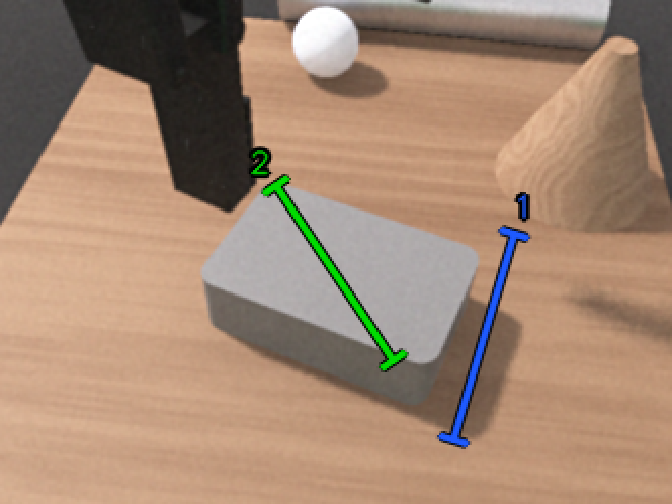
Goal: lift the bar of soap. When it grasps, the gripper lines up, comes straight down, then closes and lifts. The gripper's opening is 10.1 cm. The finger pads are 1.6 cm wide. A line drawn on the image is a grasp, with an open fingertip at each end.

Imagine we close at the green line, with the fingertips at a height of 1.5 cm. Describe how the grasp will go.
A finger hits the bar of soap on the way in.
